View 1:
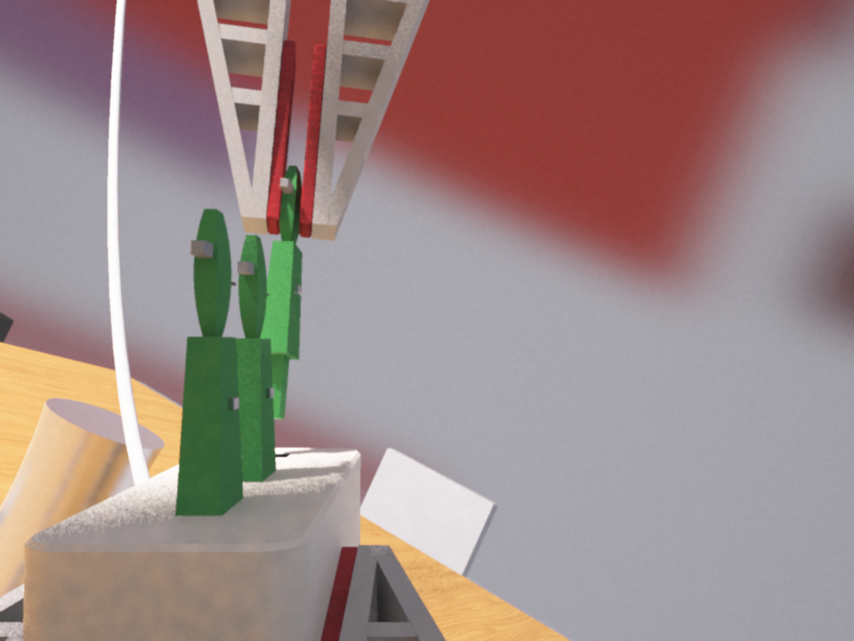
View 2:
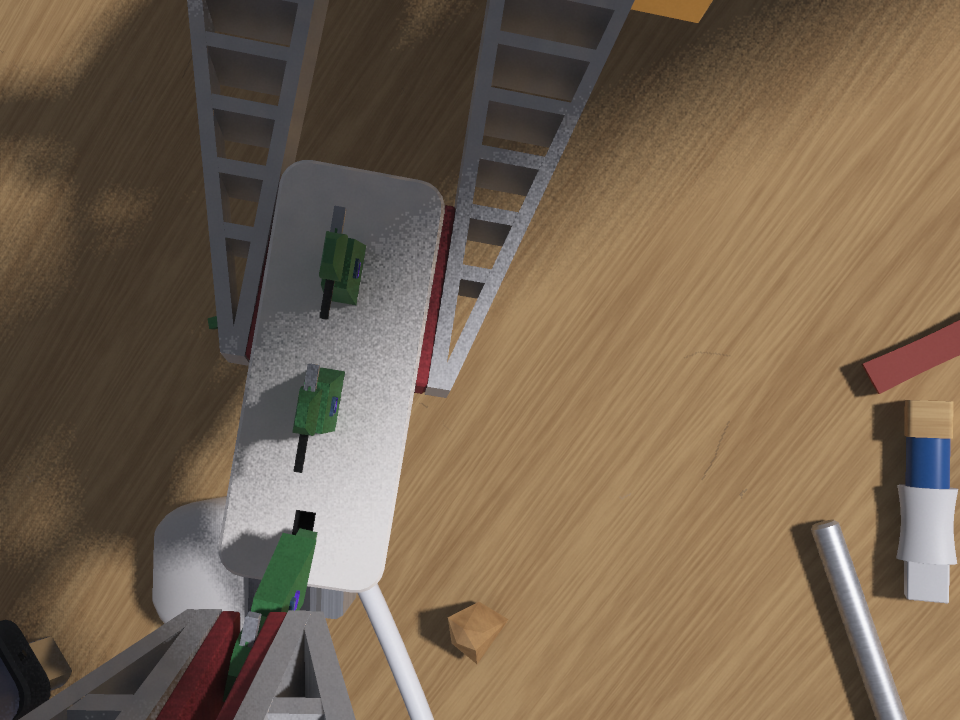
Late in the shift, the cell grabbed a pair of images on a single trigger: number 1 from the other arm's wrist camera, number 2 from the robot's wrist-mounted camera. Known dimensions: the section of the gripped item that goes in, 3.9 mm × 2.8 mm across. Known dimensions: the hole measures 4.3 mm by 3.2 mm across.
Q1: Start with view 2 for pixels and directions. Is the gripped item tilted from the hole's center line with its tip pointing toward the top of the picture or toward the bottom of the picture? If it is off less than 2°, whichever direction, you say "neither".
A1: up
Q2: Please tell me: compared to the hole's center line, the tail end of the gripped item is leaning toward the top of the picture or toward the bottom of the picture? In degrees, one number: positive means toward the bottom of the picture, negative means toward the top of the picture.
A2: 8
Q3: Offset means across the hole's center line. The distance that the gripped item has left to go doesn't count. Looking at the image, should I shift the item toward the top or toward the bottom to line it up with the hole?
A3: Shift it toward the top of the image.
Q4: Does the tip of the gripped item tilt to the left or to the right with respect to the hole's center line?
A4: right
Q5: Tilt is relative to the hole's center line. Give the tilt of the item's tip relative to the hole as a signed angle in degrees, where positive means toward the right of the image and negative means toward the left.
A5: +4°
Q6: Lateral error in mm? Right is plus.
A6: 1.0 mm
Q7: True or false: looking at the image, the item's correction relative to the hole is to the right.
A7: False
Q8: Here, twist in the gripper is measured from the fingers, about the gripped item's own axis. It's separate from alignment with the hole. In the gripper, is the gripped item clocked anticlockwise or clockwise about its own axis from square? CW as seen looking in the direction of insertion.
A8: clockwise
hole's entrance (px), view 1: [279, 455]
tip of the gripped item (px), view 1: [273, 418]
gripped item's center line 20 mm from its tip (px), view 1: [283, 297]
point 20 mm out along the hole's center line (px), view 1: [280, 330]
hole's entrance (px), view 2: [303, 524]
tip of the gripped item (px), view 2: [306, 542]
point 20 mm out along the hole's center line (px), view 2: [287, 554]
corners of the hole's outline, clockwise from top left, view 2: [296, 509], [316, 512], [311, 539], [291, 536]
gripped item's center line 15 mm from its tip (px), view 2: [286, 582]
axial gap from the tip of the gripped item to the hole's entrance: 5.8 mm
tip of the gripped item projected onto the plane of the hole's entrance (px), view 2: [310, 533]
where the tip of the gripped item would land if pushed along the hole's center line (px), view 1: [273, 454]
